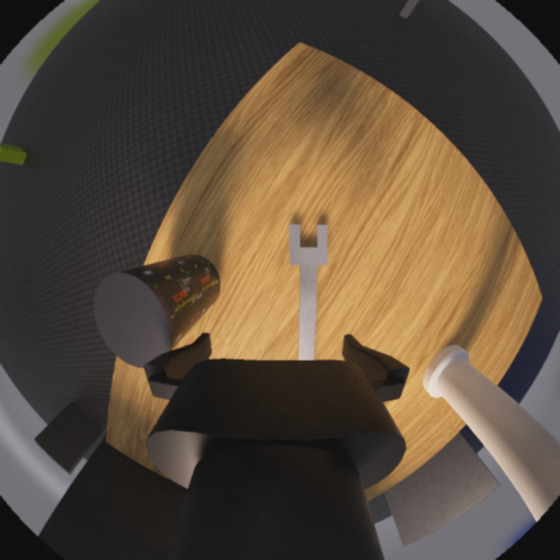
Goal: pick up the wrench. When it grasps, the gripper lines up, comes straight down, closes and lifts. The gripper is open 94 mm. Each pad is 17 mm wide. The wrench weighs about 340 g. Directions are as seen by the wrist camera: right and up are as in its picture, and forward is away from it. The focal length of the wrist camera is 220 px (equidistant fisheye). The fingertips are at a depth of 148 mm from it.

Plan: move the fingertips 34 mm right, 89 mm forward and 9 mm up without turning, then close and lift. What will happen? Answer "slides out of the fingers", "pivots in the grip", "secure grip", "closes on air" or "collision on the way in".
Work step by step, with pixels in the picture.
Open fingertips: [265, 313] and [349, 313]
Their height above the table: 5 mm
Way in: clear.
The fingers overlap it by 5 mm from their tips.
Width at the pads: 17 mm
Once gripped, the pads press on it head-on.
Weight: about 340 g
Center of mass: [307, 314], 0 mm horizontally from the middle of where it's gripped
The pads can hold that.
Answer: secure grip

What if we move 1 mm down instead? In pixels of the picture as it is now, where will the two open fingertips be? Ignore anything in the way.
[211, 345] and [342, 346]

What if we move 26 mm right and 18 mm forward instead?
[250, 338] and [367, 336]
